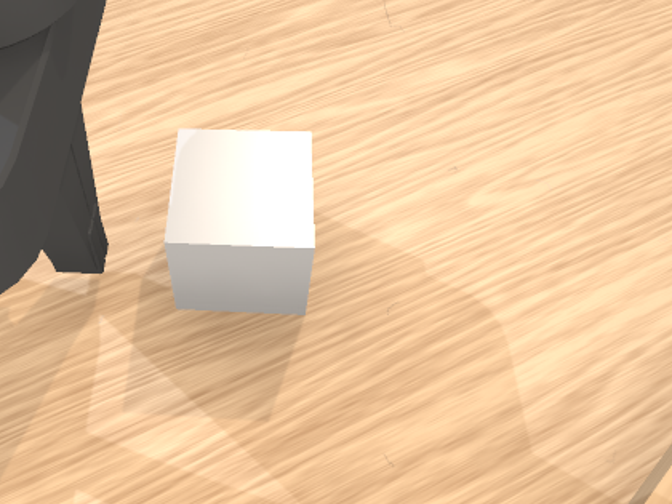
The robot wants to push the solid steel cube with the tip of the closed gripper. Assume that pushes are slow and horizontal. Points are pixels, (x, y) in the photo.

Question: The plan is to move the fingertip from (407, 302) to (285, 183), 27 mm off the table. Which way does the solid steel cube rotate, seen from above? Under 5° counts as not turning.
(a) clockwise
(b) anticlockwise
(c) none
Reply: b
